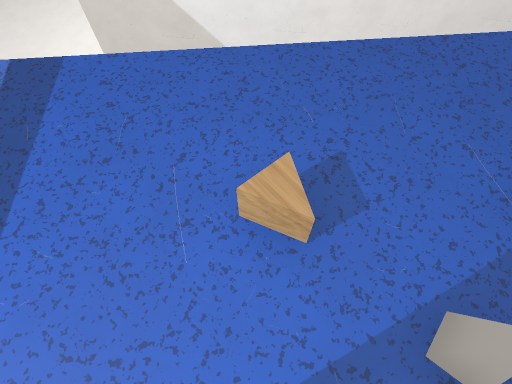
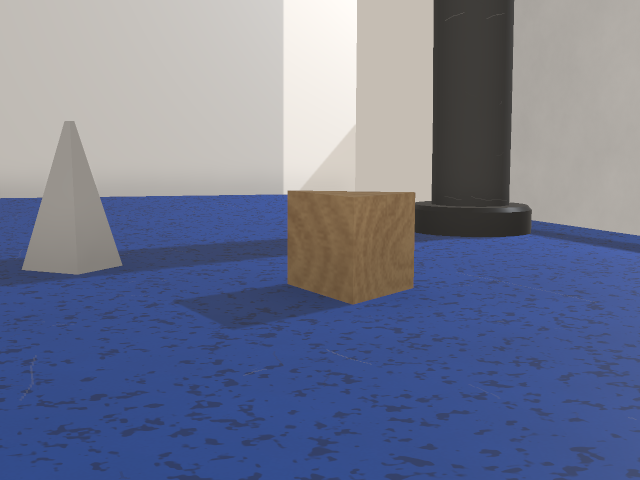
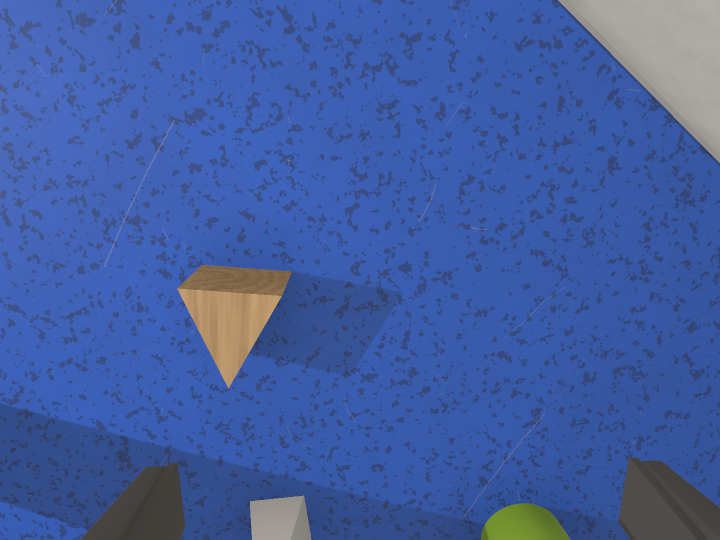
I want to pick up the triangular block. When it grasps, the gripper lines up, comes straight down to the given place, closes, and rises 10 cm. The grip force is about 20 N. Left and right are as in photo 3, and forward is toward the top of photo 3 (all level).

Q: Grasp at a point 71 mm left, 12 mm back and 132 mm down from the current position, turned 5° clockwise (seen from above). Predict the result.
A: The fingers miss it, and close on air.
